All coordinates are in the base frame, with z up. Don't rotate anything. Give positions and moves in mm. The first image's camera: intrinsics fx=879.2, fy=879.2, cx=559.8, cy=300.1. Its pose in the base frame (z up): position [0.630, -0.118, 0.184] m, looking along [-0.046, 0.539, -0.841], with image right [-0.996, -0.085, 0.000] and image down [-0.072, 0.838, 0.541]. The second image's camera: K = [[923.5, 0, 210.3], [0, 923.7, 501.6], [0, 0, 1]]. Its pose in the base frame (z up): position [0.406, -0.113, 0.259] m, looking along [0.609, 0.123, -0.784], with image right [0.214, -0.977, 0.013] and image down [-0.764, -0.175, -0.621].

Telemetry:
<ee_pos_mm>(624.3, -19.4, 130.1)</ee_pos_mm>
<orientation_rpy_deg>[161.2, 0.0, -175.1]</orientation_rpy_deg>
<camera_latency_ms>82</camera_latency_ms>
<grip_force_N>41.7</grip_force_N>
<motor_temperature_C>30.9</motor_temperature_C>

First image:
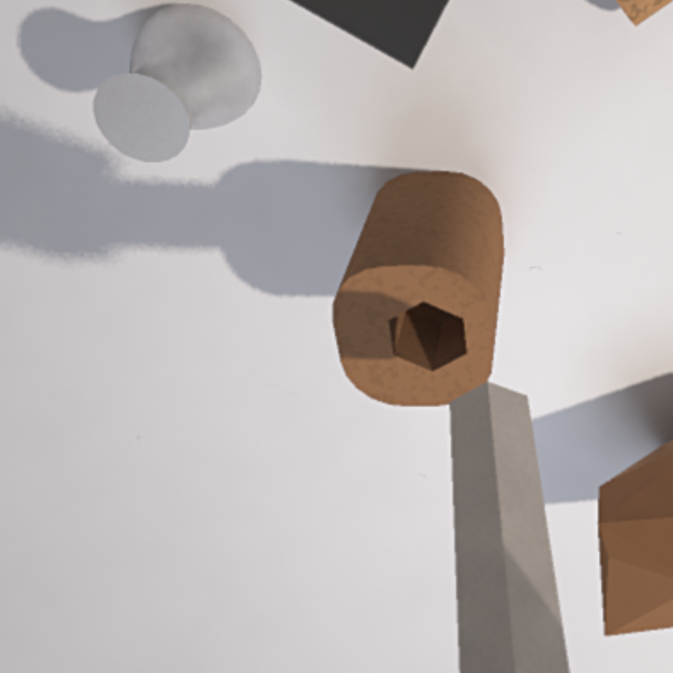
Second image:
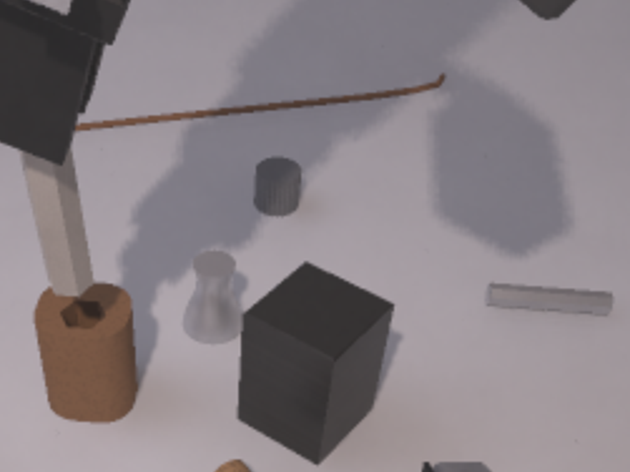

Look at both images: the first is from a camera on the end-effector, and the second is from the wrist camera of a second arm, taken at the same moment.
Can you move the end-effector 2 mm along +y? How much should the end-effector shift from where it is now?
(0.0, 2.0, 0.0)

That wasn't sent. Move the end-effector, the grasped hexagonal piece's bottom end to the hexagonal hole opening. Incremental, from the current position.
(13.7, 2.7, -25.7)

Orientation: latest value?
[161.2, 0.0, -175.1]
